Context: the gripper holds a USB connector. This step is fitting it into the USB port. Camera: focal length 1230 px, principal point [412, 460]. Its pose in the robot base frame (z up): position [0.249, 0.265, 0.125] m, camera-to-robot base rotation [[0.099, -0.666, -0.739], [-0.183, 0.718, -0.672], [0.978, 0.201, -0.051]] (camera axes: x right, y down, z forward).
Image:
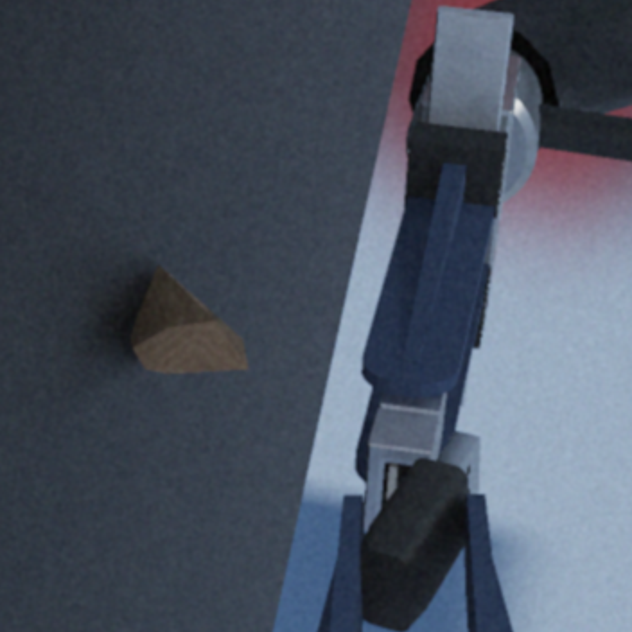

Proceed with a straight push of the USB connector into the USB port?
Not yet. Tilt the USB connector's tail end 15.5° right and 7.1° closer to the camera, pivoting on its leading end. Roll it 4.2° clockwise, as seen from its tail end. Shift the USB connector 11.2 mm left and 10.3 mm farther from the camera. Then guide it straight in.
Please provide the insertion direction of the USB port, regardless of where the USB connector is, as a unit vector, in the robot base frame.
[-0.27, -0.96, -0.04]
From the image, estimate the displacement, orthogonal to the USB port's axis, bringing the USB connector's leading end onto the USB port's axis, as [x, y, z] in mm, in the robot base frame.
[-9.7, 3.1, -11.3]
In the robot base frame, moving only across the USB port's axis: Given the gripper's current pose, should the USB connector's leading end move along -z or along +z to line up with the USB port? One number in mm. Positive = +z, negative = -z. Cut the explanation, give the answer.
-11.3
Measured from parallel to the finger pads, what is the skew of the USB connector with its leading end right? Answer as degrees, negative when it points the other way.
23.1
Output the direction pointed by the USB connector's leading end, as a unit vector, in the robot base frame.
[-0.14, -0.96, 0.23]
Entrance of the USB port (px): [395, 493]
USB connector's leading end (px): [467, 461]
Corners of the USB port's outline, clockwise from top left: [384, 461], [412, 465], [406, 523], [379, 520]
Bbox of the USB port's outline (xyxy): [379, 461, 412, 523]
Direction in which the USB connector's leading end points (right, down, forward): [0.39, -0.55, 0.74]
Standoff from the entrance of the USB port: 1.6 mm
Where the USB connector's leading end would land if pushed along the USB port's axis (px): [468, 456]
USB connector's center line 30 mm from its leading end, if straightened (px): [452, 566]
